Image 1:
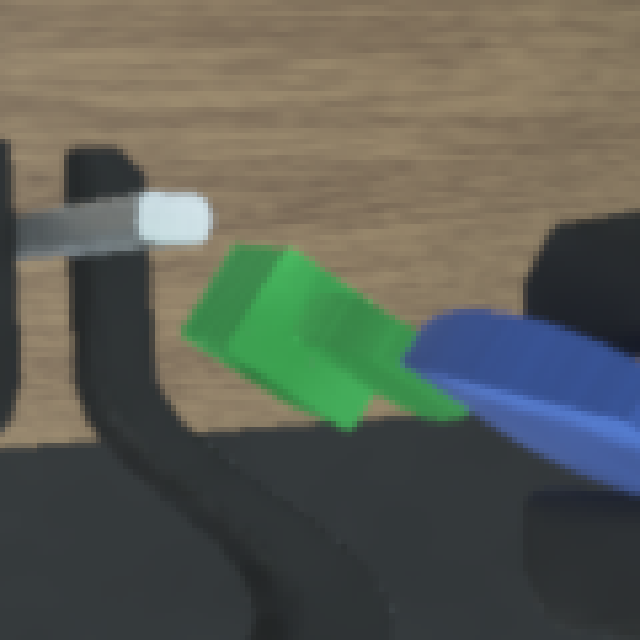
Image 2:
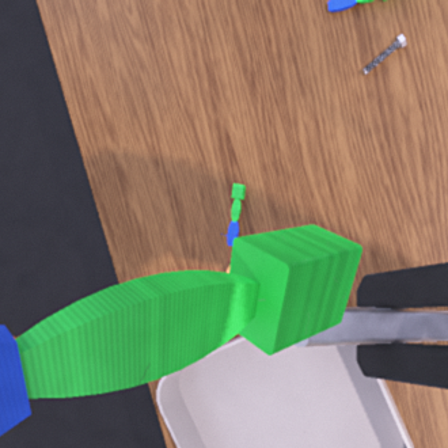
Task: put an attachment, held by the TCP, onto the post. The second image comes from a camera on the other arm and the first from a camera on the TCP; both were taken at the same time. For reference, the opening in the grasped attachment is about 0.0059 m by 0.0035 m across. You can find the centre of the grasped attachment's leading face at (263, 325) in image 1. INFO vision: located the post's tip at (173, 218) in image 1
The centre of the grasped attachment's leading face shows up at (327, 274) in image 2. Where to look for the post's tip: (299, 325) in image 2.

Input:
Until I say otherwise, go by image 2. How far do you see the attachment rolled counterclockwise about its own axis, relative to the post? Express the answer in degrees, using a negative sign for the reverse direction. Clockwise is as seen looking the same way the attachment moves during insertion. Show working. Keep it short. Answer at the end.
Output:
Across its leading end, its midline runs from (317, 310) to (337, 233)
Matched to the post, that would run from (334, 315) to (319, 231)
So it's rolled about 30° clockwise
Final answer: -30

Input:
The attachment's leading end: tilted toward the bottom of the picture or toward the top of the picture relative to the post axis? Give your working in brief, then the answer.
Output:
Leading end at (327, 274)
30 mm back along its center line: (40, 364)
If it were straight, that would be at (12, 238)
The difference has a component of 123.2 px toward the bottom of the picture
At about 15.41 px/mm, that's 123.2 / 15.41 = 8.0 mm
Its tail end leans asin(8.0 / 30) = 15° that way, so its leading end points toward the top of the picture
Final answer: Up

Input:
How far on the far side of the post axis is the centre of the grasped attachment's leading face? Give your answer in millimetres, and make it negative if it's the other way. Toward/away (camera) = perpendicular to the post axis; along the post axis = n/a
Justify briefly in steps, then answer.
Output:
Image 2: leading end at (327, 274), post at (299, 325)
Image 1: leading end at (263, 325), post at (173, 218)
Let g be the gap along the axis, d the offset away from image 2's camera, and s the offset downward in image 2
s ≈ -6.3 mm
In image 2 it looks -3.1 mm out along the axis: 0.74 g + 0.67 d + 0.06 s = -3.1
In image 1 it looks 7.7 mm across the axis (down is positive): -0.97 d - 0.24 s = 7.7
Solving: g = 2.1 mm, d = -6.4 mm
Final answer: -6.4

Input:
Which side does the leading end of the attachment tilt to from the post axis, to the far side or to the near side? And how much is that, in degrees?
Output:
Far side, 6 degrees

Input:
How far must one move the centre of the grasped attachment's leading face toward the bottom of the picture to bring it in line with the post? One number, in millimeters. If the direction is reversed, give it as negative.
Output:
6.3

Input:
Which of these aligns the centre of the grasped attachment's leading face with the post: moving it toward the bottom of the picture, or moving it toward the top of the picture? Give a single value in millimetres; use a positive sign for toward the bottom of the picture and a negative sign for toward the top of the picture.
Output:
6.3
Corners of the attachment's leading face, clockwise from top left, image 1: (234, 240), (348, 317), (291, 408), (176, 334)
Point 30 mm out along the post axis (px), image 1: (480, 179)
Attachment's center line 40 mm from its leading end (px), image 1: (541, 397)
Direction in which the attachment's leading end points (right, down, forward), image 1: [-0.23, -0.17, 0.96]
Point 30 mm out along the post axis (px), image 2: (32, 325)
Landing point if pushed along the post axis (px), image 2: (339, 275)
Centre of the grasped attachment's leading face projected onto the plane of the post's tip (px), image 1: (246, 325)
